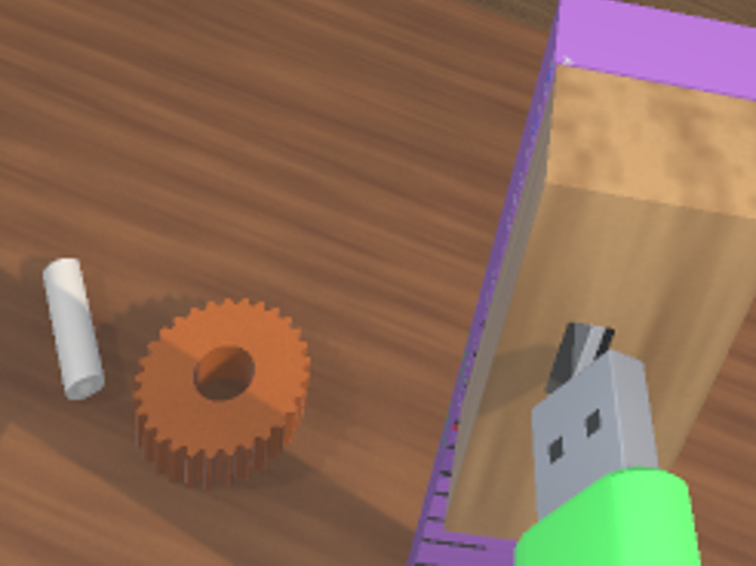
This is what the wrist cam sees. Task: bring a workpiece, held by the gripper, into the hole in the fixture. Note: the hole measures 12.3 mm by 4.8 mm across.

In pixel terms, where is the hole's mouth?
(579, 361)
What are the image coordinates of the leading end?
(586, 384)
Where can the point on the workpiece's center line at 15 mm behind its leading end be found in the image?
(603, 551)
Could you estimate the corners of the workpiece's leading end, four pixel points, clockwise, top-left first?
(529, 407), (610, 346), (644, 360), (564, 420)
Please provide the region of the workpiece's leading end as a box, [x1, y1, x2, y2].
[529, 346, 644, 420]
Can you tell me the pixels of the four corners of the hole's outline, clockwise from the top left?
(568, 321), (616, 329), (589, 399), (543, 392)
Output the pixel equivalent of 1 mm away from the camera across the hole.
6.0
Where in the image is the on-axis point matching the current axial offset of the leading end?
(577, 384)
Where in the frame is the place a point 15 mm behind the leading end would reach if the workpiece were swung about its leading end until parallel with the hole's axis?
(578, 550)
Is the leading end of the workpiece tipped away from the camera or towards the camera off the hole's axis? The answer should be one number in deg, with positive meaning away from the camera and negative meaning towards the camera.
-1
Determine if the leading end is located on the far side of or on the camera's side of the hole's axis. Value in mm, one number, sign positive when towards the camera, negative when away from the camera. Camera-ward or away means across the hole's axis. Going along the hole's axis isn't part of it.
0
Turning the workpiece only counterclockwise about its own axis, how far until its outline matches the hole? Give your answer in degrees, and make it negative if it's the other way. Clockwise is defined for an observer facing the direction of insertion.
29
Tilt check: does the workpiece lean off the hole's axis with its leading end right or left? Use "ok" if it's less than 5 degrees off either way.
left
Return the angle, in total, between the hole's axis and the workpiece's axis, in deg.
8 degrees
